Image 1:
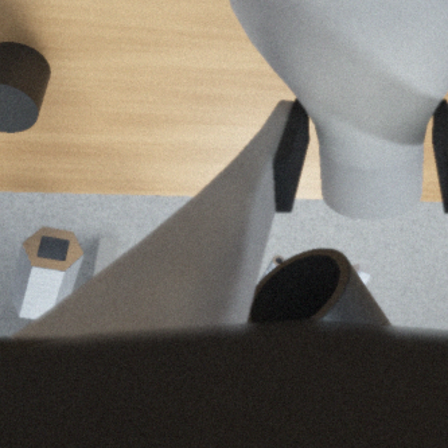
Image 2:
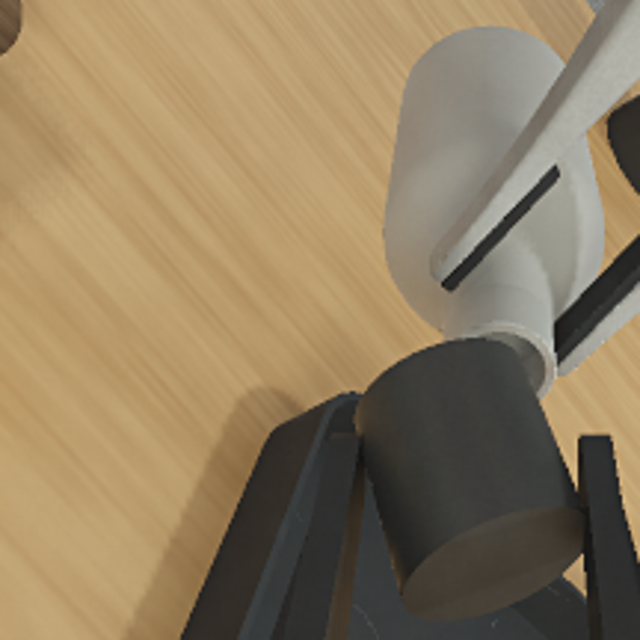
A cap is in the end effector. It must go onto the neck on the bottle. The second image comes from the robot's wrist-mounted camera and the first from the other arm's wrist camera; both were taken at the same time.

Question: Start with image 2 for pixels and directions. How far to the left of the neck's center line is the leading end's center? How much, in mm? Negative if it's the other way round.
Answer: 9.0
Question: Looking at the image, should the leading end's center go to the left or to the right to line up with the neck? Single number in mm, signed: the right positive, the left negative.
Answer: 9.0
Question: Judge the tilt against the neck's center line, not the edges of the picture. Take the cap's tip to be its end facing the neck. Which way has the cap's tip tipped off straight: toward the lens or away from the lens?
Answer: Toward the lens, by 18.4°.
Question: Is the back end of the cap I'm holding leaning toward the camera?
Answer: No.
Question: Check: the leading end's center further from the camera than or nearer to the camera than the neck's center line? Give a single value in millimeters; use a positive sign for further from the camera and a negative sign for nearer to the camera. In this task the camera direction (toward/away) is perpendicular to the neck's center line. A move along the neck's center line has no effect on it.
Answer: -13.5
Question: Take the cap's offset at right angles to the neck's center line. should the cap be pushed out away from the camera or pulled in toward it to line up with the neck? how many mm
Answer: pushed out away from the camera, 13.5 mm
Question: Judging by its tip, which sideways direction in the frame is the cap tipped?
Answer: Left
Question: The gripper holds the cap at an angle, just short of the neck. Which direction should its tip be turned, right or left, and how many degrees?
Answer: Right, 18.3 degrees
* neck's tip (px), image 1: (371, 191)
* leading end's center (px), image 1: (294, 291)
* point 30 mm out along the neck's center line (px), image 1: (373, 308)
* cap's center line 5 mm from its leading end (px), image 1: (306, 308)
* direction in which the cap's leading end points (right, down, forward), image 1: [-0.44, -0.76, -0.48]
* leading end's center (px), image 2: (440, 394)
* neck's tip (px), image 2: (499, 371)
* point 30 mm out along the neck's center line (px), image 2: (504, 511)
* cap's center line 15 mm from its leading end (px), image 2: (473, 491)
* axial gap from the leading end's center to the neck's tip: 21.9 mm
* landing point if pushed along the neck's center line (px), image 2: (444, 303)
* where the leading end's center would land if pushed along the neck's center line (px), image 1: (286, 203)
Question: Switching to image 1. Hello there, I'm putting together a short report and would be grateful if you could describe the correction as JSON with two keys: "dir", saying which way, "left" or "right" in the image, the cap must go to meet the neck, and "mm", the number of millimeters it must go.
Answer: {"dir": "right", "mm": 16.0}
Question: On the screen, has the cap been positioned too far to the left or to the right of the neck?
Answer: It has been positioned too far to the left.
